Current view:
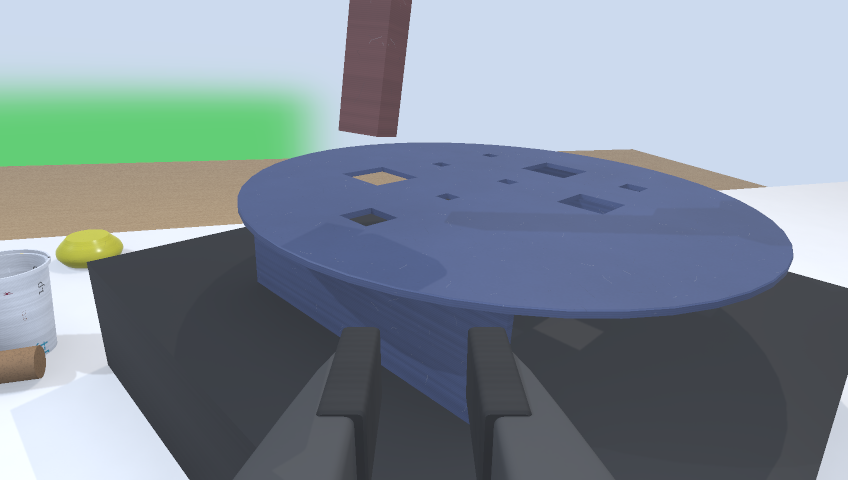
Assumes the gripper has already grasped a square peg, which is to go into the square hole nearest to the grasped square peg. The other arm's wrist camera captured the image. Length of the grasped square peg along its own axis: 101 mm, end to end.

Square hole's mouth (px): (368, 216)
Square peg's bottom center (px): (368, 133)
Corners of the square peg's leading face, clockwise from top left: (338, 130), (360, 130), (396, 136), (376, 136)
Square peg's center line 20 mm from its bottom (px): (373, 79)
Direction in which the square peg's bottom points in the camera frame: [-0.13, 0.96, 0.26]
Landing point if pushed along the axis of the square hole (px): (367, 215)
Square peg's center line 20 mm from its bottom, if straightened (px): (368, 78)

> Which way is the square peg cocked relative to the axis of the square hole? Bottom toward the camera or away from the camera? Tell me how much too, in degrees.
5.7° toward

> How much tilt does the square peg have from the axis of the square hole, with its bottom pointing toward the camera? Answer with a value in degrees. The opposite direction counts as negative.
5.7

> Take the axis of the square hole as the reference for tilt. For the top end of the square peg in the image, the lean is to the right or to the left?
right

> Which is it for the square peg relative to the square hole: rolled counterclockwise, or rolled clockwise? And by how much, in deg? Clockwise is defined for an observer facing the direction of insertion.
20.9° counterclockwise

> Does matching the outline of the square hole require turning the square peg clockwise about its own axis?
Yes

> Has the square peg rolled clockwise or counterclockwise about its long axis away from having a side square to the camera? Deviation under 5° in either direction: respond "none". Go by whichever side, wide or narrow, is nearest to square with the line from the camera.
Clockwise
